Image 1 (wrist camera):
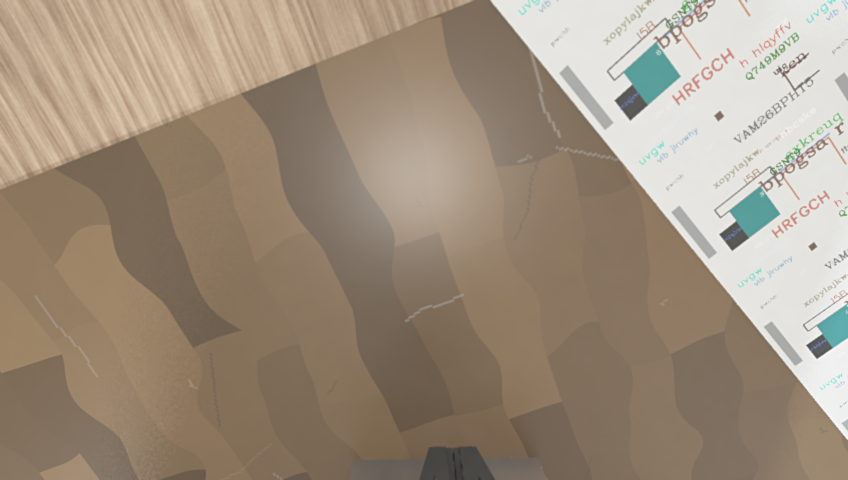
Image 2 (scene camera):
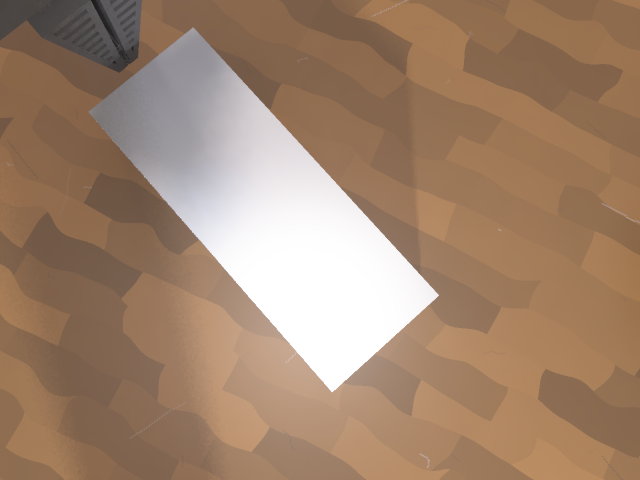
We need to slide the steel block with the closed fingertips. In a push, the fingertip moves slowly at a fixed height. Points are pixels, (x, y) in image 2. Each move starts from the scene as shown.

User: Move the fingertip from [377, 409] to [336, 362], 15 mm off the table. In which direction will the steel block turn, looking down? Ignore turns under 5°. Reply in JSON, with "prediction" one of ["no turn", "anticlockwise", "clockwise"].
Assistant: {"prediction": "no turn"}

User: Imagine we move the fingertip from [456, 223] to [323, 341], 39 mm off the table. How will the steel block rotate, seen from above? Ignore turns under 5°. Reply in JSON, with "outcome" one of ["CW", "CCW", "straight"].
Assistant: {"outcome": "CW"}

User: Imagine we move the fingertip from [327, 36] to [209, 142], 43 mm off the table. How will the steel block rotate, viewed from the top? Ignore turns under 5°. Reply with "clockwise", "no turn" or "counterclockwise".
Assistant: counterclockwise
